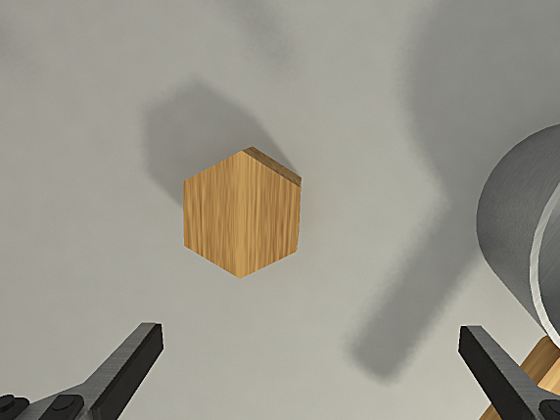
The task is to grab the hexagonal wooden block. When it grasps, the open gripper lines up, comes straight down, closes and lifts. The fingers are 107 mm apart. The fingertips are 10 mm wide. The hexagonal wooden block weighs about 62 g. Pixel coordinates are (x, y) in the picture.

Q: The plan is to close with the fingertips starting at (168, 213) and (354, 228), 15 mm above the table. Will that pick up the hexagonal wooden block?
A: Yes.
